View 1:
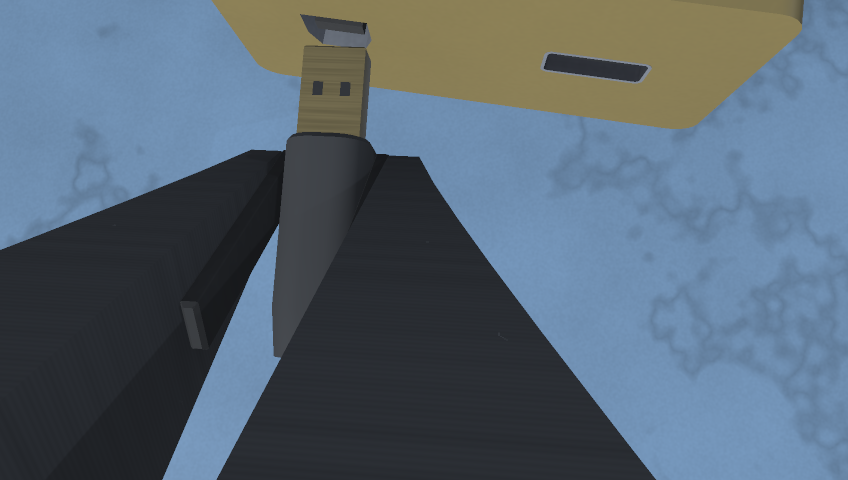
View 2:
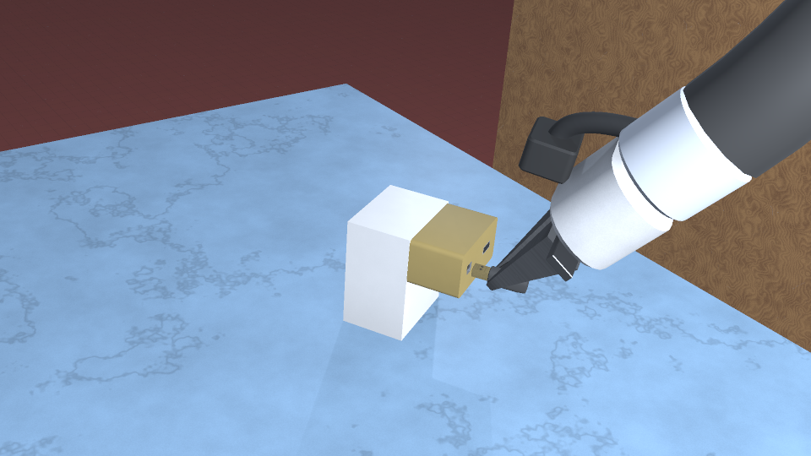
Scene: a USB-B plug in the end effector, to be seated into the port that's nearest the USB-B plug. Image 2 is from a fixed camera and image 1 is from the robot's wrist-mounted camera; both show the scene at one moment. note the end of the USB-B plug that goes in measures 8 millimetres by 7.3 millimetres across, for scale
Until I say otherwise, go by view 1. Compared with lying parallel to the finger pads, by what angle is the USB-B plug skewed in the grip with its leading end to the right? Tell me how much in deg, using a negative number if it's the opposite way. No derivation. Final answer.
0

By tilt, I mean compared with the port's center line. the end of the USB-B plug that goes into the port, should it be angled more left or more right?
right

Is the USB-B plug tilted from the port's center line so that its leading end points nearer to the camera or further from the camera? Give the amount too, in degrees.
1° nearer

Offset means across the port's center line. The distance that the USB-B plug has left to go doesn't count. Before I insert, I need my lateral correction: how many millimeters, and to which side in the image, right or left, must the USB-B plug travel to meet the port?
0.8 mm, left
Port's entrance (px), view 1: (338, 33)
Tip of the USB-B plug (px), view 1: (340, 56)
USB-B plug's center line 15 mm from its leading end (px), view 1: (331, 167)
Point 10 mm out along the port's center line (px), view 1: (324, 104)
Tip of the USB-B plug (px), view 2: (473, 270)
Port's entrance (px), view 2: (469, 268)
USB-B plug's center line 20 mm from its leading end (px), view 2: (500, 277)
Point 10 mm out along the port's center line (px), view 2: (482, 272)
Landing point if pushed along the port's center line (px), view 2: (469, 268)
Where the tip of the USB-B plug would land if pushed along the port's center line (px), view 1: (344, 36)

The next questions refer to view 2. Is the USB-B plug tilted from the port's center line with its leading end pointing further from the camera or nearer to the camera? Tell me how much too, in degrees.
6° nearer
